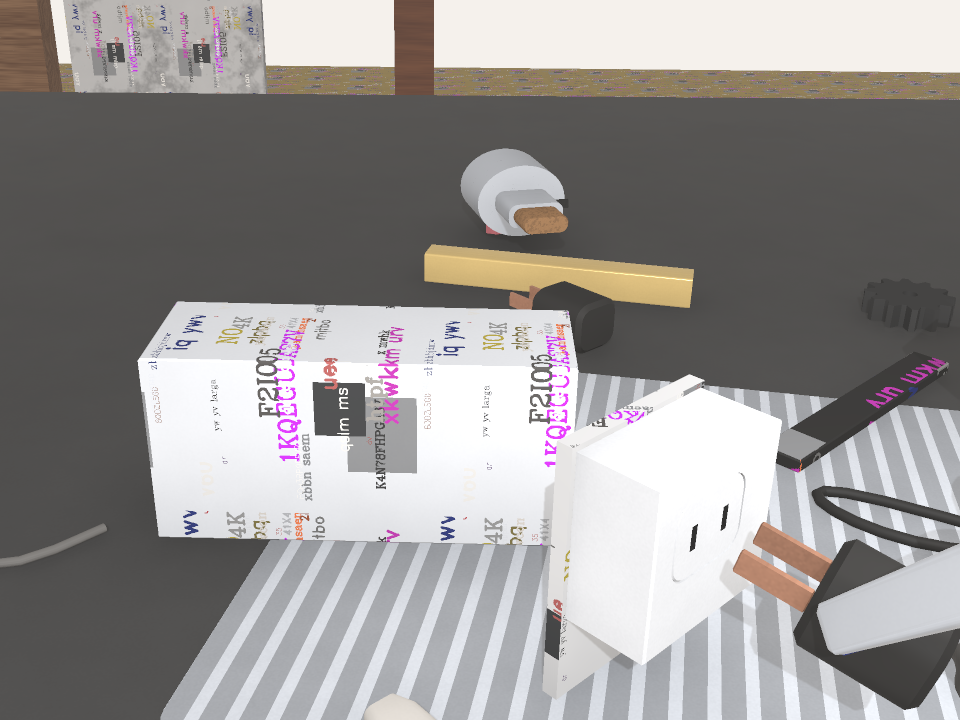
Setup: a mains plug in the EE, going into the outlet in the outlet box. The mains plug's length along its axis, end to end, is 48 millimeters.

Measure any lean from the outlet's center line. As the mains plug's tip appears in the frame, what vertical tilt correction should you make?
Tip tilted down
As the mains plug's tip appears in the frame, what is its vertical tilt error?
Tip tilted up
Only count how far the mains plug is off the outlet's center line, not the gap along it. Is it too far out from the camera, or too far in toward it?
Too far out from the camera, 2.3 mm.
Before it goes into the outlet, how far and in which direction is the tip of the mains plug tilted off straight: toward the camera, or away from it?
19° toward the camera
